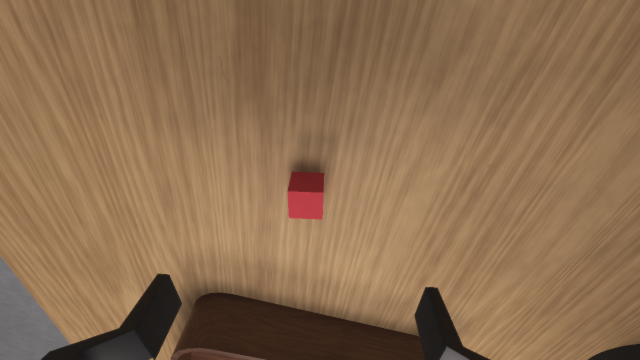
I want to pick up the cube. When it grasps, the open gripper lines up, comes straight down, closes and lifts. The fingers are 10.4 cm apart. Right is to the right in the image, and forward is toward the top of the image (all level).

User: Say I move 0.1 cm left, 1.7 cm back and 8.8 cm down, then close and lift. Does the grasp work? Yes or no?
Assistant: Yes
